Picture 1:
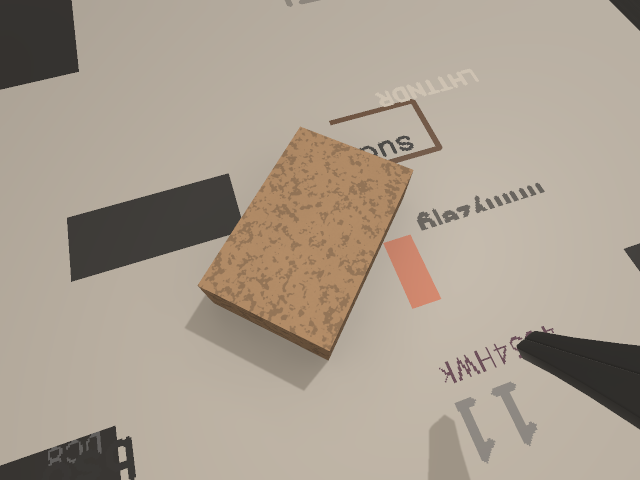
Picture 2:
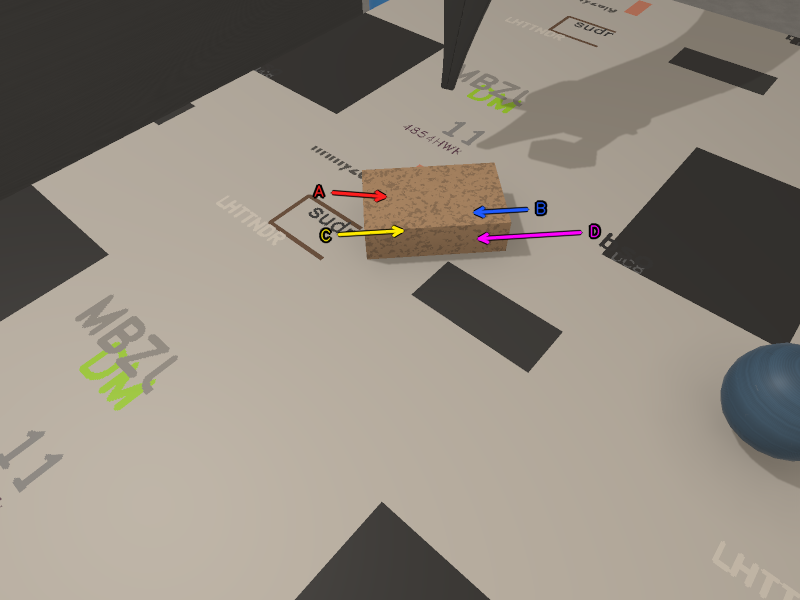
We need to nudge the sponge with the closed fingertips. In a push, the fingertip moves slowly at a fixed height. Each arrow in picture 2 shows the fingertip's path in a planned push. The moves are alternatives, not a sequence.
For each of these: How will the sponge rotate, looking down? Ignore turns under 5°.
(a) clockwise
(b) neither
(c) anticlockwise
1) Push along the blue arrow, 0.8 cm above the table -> b
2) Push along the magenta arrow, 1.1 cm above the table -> a
